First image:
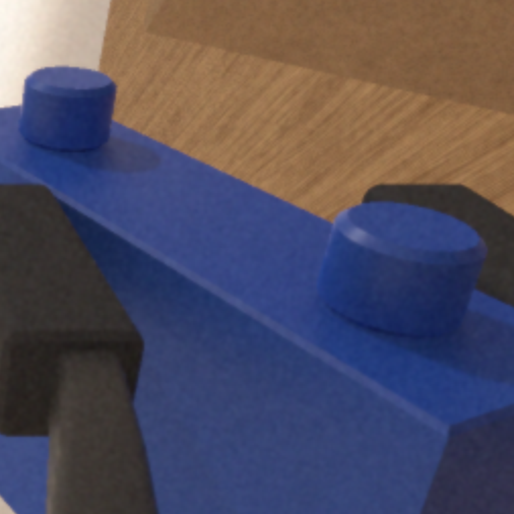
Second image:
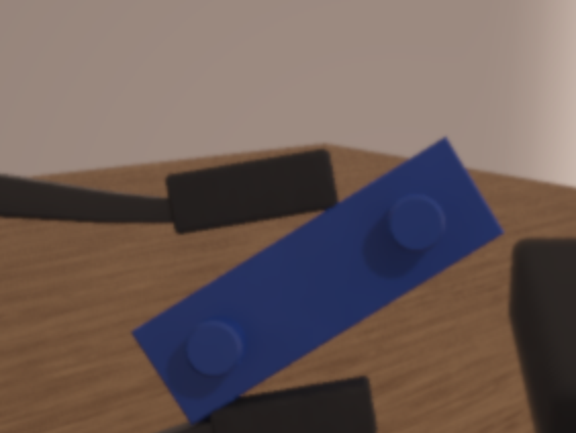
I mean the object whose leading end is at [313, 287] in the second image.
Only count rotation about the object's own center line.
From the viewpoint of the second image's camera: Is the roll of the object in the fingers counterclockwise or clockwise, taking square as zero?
counterclockwise

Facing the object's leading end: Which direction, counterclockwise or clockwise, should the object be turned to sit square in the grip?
clockwise
